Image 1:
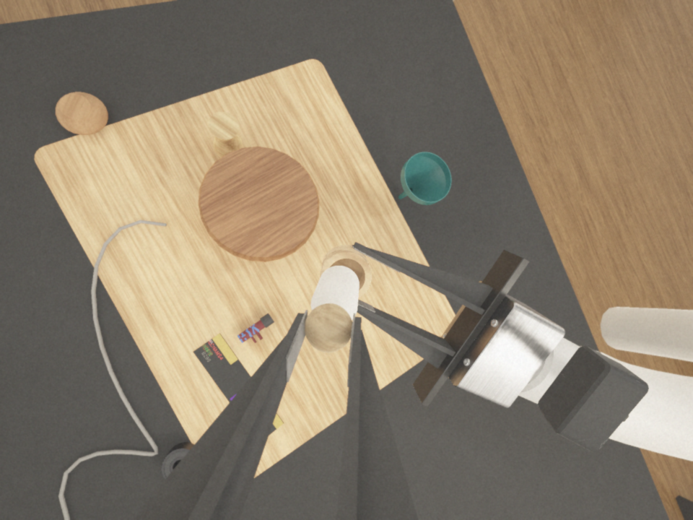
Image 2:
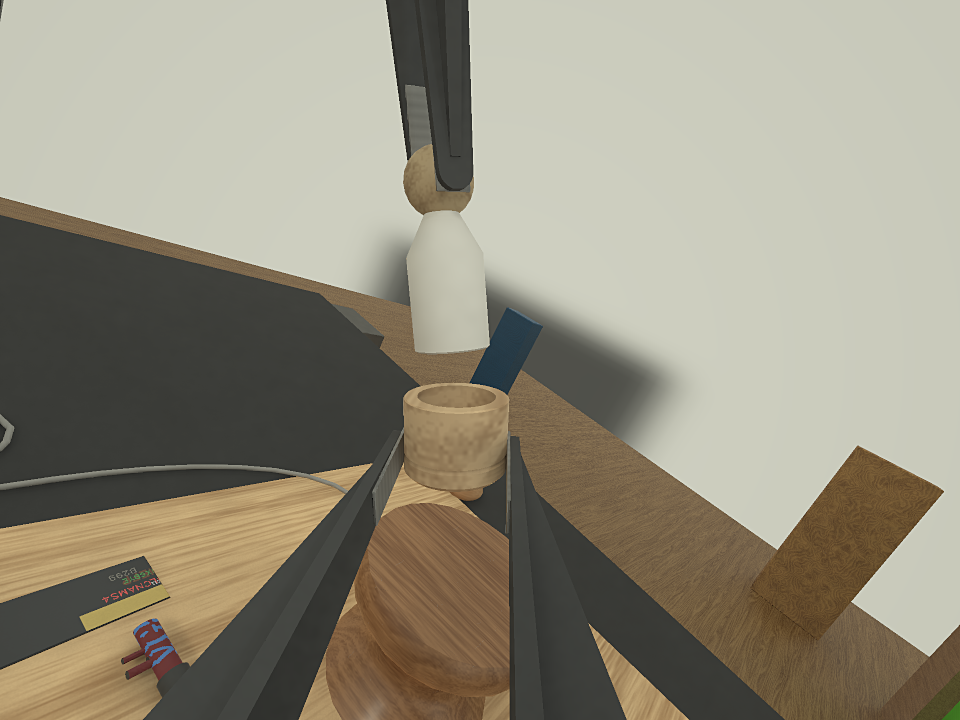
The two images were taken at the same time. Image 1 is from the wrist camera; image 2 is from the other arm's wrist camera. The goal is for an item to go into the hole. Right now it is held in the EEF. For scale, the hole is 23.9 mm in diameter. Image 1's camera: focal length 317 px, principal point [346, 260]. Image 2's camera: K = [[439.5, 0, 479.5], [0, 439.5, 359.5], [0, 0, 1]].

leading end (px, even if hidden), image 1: [339, 284]
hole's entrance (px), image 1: [346, 277]
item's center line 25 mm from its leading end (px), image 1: [334, 303]
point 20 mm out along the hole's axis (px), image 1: [347, 288]
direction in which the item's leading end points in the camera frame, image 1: [0.07, -0.30, 0.95]
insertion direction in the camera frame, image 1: [-0.03, -0.24, 0.97]
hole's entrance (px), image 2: [456, 395]
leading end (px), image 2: [452, 349]
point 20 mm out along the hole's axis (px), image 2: [458, 330]
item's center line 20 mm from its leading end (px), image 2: [447, 283]
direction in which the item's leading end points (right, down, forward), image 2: [0.07, 0.99, 0.14]
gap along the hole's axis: 0.0136 m
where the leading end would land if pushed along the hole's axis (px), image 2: [451, 392]
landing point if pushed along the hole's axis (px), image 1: [339, 277]

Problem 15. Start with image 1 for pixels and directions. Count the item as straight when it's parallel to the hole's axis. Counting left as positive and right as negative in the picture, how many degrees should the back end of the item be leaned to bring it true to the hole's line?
-6°

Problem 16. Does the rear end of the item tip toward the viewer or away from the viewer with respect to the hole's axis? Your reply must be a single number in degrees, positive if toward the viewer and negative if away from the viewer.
-3

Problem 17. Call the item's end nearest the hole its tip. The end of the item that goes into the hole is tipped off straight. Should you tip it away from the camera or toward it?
away

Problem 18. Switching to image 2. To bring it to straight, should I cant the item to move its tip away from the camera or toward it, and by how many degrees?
Tip away from the camera, 4°

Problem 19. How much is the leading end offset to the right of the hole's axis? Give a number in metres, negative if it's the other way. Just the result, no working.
-0.0016

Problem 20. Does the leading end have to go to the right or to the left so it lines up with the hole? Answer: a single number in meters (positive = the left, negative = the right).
-0.0016
